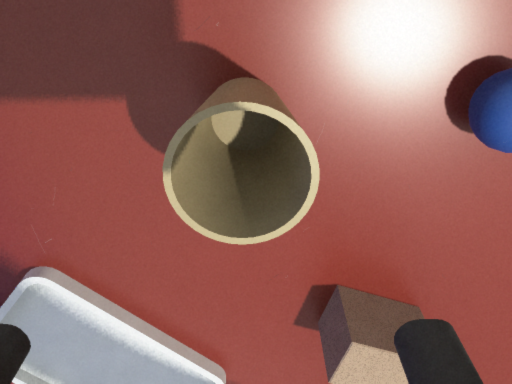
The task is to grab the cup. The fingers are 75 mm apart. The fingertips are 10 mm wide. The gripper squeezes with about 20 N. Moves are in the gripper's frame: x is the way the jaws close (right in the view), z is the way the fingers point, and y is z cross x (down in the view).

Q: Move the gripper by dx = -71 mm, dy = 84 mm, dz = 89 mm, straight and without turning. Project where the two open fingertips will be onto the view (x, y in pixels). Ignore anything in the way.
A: (6, 332) and (166, 330)

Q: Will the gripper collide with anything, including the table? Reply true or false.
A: false
